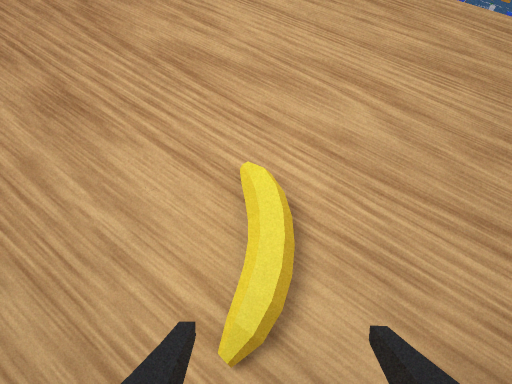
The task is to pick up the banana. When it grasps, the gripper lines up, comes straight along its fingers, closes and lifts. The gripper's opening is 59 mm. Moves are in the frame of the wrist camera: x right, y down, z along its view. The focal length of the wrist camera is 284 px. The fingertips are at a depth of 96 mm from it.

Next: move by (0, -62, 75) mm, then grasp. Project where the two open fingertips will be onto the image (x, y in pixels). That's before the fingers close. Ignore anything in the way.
(222, 165) and (320, 167)

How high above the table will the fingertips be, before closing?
39 mm

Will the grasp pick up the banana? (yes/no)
no

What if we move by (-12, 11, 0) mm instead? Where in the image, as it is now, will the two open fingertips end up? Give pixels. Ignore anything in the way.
(161, 359) and (335, 363)

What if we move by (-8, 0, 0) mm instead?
(171, 328) and (344, 332)
